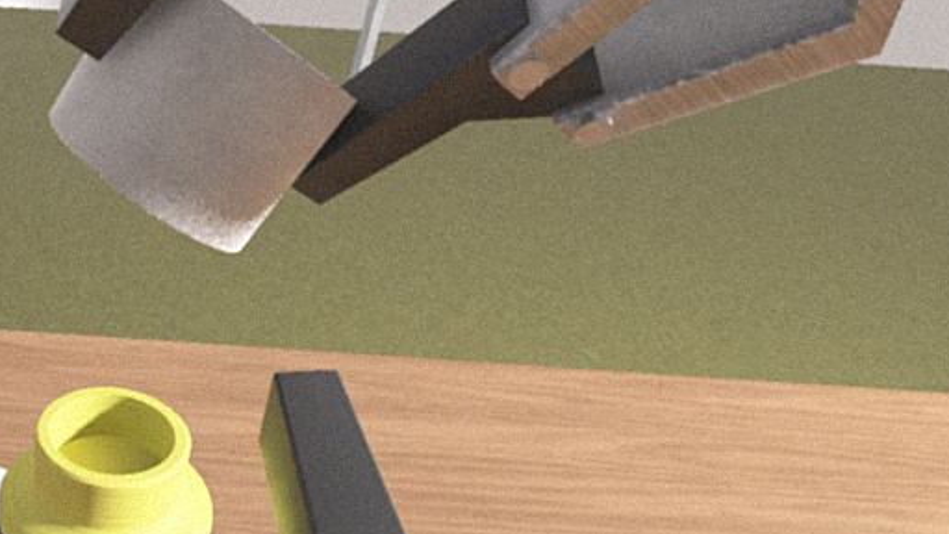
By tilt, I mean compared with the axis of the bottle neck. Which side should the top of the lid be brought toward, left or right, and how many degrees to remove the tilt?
Left, 28°
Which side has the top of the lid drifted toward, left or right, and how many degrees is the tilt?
Right, 28°
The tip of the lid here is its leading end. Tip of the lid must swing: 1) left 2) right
2
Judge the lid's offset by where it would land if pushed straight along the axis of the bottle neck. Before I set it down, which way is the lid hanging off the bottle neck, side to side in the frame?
Right
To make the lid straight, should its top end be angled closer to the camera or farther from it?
It should be angled closer to the camera.
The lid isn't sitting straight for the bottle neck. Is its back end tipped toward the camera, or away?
Away
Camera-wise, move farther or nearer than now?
Farther
